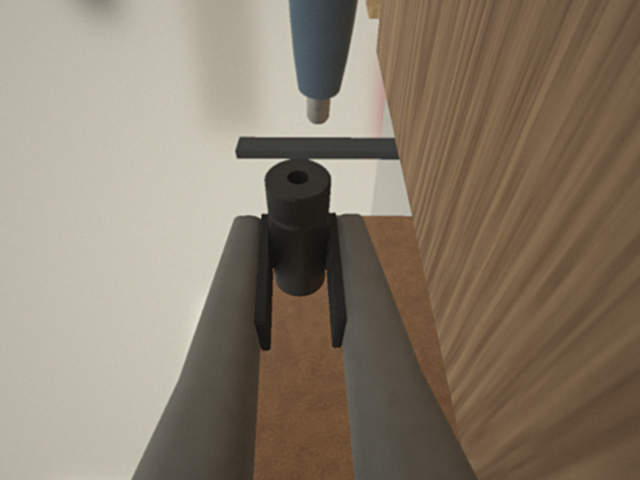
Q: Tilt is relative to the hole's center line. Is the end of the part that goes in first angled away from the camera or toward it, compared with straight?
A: away

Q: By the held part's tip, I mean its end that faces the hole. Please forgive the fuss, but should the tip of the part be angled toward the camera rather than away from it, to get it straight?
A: Yes

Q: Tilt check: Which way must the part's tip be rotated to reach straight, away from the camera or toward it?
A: The tip must be rotated 8° toward the camera.

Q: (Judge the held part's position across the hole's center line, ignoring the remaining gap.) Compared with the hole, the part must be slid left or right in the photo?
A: Left

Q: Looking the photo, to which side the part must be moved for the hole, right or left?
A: Left

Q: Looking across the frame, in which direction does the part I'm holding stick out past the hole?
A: To the right.

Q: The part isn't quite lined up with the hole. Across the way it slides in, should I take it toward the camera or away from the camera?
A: away

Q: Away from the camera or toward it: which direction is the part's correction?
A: Away from the camera.
